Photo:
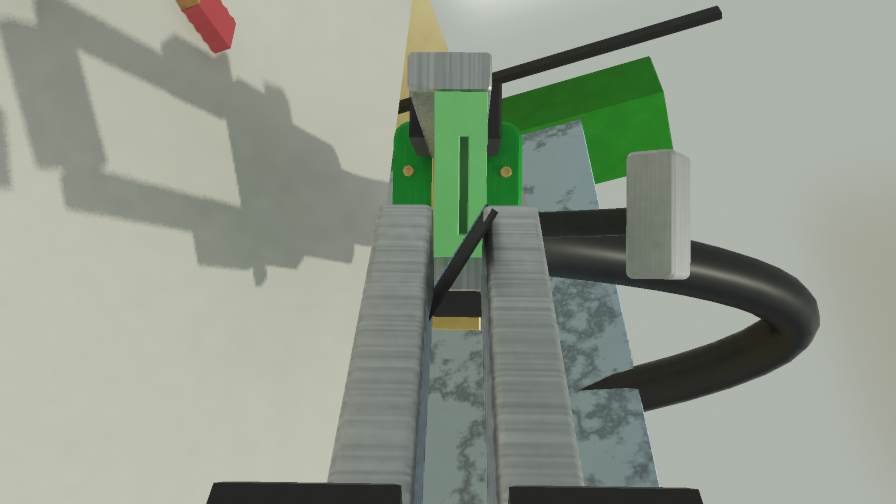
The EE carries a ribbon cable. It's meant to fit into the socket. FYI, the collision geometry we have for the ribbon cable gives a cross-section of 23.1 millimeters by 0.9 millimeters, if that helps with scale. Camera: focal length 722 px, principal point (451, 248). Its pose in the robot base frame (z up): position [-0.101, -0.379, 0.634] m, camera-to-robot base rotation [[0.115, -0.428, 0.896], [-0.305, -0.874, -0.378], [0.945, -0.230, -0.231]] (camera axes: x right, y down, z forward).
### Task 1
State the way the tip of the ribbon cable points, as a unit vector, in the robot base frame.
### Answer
[0.93, -0.30, -0.20]
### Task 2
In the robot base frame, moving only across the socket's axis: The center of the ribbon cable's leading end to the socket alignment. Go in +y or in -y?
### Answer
+y
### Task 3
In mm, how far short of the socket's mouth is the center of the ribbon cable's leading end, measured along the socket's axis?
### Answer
Can't tell exactly from nearly end-on: about 8 to 27 mm. A look from the side would settle it.
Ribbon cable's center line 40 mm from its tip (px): (461, 264)
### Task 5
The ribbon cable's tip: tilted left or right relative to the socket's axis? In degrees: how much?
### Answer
Left, 1°
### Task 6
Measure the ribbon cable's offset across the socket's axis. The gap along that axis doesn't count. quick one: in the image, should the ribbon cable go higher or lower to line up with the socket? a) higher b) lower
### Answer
a
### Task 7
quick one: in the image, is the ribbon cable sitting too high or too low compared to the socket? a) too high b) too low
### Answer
b
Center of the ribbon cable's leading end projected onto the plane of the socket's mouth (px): (461, 239)
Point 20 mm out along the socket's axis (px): (462, 190)
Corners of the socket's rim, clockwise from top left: (459, 136), (468, 136), (467, 234), (458, 234)
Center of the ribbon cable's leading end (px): (461, 245)
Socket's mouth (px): (463, 186)
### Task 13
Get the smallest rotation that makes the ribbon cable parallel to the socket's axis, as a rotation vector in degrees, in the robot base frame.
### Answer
[0, -2, 2]
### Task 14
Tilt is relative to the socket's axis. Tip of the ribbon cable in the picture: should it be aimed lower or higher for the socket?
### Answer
higher
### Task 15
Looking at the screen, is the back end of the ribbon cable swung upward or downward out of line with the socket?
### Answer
upward
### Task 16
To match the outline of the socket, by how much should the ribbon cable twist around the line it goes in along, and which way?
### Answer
Anticlockwise, 32°.
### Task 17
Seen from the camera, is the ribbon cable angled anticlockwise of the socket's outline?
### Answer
No
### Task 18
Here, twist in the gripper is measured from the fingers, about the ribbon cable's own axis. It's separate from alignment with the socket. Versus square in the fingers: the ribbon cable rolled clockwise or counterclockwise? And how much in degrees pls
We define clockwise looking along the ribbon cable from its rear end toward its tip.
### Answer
Clockwise, 32°
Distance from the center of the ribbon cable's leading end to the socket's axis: 13.6 mm
